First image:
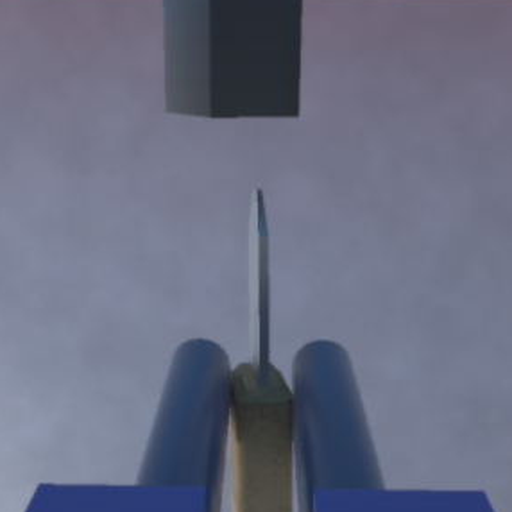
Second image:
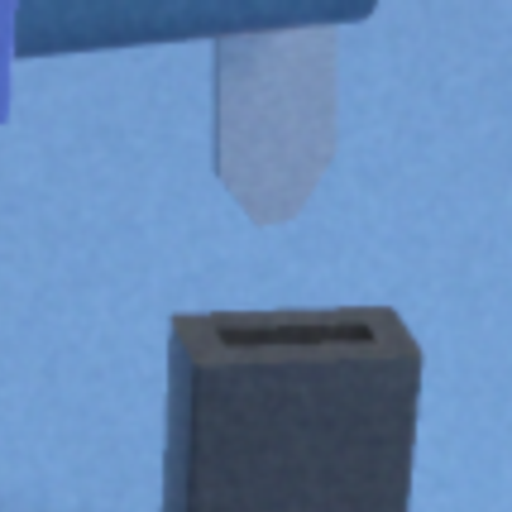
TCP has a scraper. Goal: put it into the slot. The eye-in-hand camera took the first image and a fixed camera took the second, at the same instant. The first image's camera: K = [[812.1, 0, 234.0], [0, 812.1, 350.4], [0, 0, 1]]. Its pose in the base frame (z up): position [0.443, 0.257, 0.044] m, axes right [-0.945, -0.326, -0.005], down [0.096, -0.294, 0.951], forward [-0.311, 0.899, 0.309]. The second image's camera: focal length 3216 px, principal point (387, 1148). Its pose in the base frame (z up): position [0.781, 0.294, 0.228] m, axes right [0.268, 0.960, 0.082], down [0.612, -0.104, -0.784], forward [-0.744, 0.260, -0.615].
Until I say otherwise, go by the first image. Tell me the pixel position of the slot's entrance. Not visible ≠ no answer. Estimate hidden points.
(227, 114)
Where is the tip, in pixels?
(257, 189)
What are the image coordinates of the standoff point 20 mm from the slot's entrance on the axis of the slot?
(227, 222)
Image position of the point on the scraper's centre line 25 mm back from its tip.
(258, 317)
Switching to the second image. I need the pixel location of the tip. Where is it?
(274, 222)
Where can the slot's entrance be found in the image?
(296, 334)
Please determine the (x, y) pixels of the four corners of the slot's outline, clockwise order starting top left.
(215, 328), (366, 323), (377, 340), (224, 347)
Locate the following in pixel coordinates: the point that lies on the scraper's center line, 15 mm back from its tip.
(275, 110)
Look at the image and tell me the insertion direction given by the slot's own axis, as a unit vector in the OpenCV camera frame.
[-0.08, 0.78, 0.62]
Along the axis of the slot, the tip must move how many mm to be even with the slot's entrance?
13.5 mm
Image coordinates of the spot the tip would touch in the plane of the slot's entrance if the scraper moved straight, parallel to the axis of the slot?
(268, 319)
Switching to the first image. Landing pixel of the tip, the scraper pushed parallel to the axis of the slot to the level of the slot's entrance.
(258, 114)
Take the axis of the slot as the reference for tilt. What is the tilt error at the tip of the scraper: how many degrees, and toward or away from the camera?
3° away from the camera
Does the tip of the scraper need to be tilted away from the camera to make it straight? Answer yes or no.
no
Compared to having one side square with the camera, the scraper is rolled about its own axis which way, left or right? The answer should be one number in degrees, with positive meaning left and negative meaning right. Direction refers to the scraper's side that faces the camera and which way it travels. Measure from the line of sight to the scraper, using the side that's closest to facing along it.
-7
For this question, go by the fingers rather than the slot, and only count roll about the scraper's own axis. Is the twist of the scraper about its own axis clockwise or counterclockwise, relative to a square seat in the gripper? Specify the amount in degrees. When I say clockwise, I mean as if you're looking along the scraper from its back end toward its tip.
7° clockwise
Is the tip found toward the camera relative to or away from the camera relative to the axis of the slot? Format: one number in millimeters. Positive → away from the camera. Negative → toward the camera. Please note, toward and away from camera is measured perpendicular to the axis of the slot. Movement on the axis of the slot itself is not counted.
-0.6
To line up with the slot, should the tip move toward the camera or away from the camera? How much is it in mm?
0.6 mm away
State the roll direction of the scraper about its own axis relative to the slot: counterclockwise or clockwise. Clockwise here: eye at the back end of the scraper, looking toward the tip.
Counterclockwise
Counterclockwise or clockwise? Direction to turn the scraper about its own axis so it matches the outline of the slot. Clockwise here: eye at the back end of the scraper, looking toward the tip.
Clockwise
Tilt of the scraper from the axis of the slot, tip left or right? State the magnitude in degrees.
1° left
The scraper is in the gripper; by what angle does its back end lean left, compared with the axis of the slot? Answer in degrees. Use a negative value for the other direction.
-1
